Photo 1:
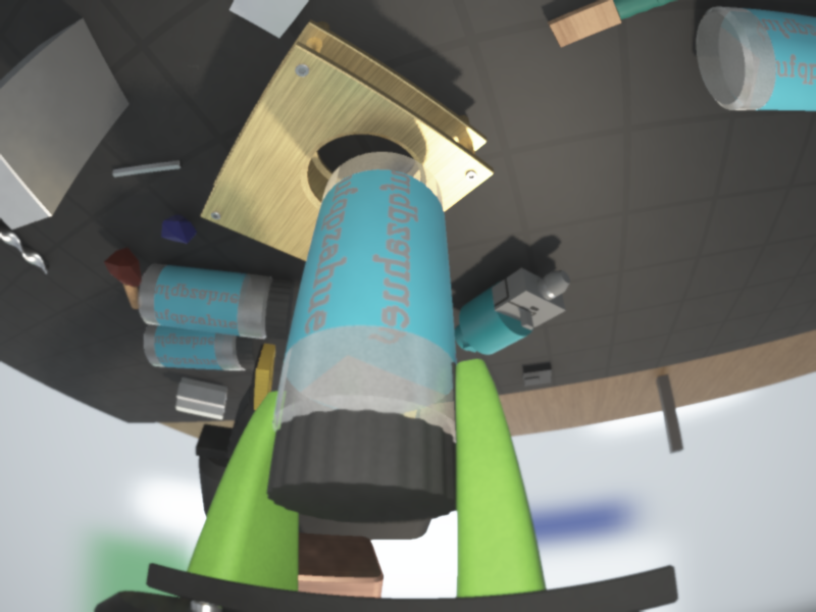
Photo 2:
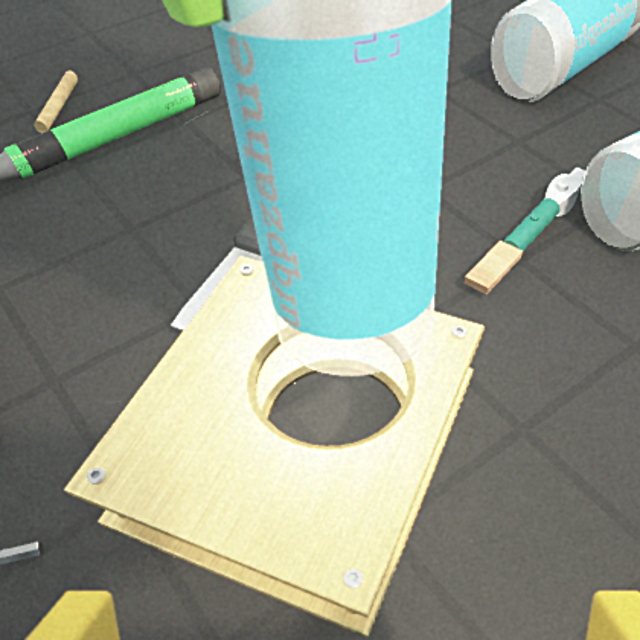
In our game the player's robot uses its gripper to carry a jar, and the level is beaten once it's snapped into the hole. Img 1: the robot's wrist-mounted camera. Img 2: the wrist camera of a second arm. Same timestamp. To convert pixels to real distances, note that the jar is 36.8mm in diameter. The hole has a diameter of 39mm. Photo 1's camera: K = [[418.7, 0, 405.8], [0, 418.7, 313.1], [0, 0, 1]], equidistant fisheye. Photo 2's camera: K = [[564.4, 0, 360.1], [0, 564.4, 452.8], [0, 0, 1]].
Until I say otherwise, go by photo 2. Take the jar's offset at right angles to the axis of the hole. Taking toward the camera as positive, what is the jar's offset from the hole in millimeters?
-5.0 mm
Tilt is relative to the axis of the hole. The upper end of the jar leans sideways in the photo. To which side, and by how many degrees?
Left, 2°
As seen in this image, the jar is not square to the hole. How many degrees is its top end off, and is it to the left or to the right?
2 degrees, to the left
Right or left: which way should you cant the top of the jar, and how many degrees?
Right, 2 degrees
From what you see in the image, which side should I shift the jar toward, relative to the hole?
The left
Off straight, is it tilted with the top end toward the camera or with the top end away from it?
Top away
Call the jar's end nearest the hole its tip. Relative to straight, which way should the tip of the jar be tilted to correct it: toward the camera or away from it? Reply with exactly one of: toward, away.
away
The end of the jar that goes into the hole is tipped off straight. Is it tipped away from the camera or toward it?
toward
